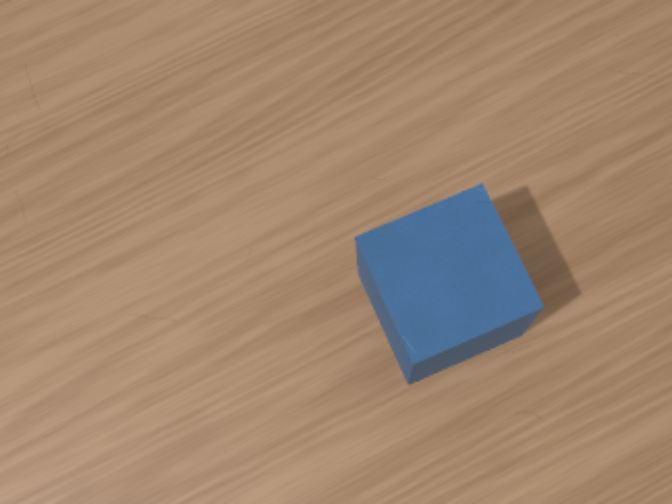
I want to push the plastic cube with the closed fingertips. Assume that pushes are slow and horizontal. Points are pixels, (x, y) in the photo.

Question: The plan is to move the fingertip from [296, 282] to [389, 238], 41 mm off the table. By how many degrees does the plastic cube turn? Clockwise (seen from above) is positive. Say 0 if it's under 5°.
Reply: 22

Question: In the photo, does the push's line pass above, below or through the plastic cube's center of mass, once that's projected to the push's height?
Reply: Above it

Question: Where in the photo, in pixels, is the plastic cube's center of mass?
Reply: [443, 289]

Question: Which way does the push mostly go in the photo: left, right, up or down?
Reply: right
